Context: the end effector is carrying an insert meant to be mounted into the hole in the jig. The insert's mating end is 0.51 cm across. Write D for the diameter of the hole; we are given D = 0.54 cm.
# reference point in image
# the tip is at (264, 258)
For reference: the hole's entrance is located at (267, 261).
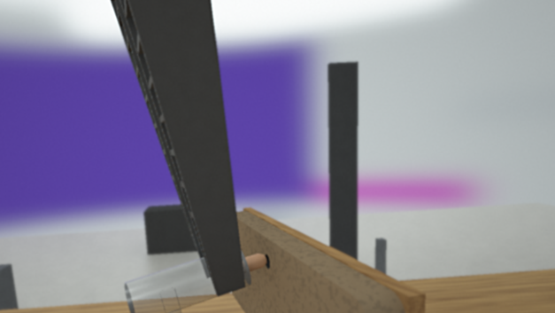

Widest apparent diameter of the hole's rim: 15 px
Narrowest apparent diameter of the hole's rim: 5 px
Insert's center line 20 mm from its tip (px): (210, 276)
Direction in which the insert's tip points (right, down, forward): [0.94, -0.27, 0.21]
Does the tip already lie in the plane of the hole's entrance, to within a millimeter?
Yes
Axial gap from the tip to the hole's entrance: 1.0 mm
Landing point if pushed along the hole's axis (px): (267, 258)
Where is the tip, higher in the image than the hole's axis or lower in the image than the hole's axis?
Higher
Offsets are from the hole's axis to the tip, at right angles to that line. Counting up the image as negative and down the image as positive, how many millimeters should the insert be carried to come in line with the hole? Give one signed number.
+1.0 mm
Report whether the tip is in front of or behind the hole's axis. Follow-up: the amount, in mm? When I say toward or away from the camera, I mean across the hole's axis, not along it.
0.5 mm in front
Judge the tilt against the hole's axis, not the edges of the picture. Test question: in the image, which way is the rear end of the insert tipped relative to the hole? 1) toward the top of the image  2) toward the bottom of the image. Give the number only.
2
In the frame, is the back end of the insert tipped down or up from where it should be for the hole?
down
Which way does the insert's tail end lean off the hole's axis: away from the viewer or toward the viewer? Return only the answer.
Away
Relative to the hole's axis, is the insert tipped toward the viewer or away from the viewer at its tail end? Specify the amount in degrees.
4° away
